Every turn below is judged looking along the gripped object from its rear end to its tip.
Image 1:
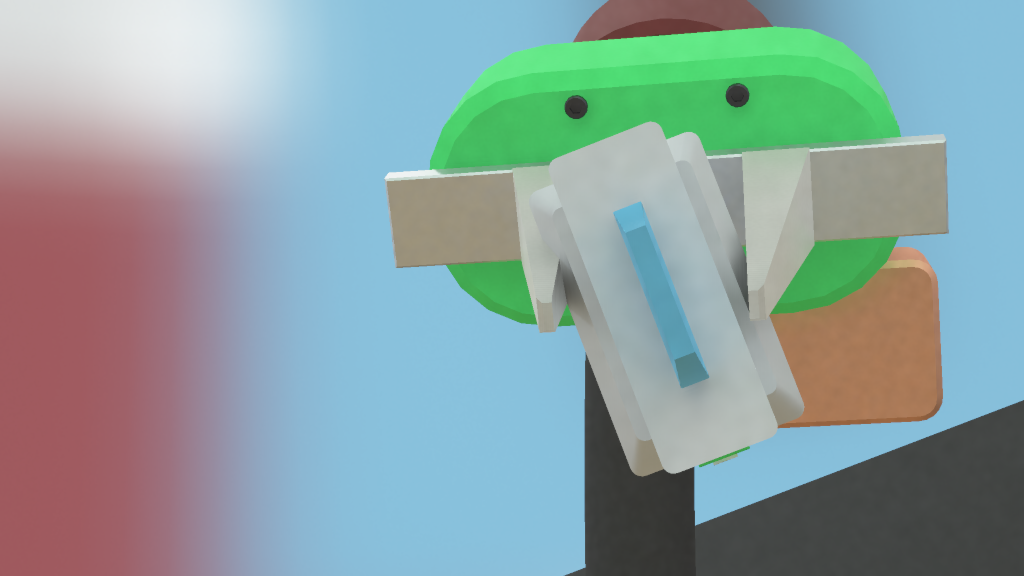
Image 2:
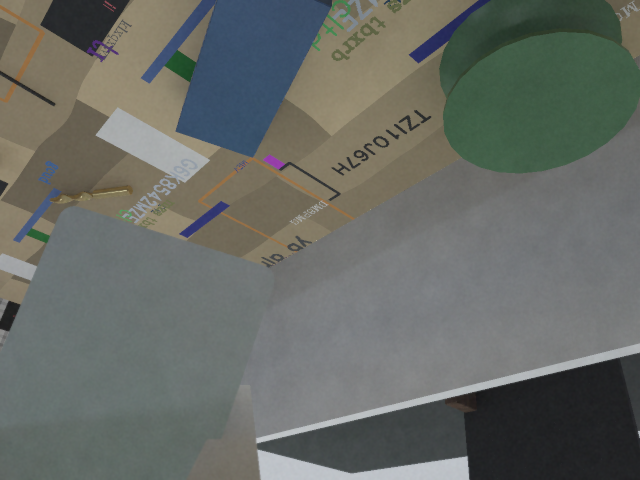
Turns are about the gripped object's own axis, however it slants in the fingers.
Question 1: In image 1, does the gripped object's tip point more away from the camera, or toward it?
Toward
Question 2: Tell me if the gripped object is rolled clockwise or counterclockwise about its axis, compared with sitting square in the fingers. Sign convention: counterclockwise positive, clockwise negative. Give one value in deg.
-17.9
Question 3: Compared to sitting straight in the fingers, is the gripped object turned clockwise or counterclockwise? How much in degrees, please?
17.9° clockwise
